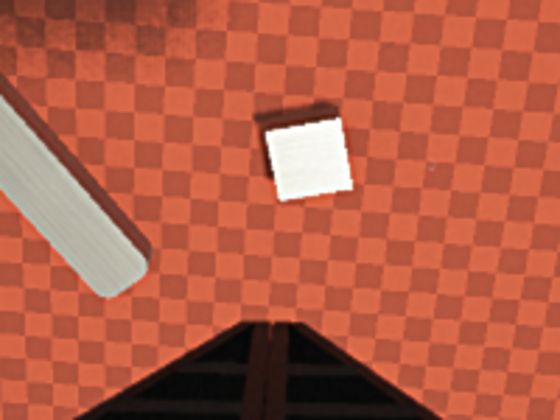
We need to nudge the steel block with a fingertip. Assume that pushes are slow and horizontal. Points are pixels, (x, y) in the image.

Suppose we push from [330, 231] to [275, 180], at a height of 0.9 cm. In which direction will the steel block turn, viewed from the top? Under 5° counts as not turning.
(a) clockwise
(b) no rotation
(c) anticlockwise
a
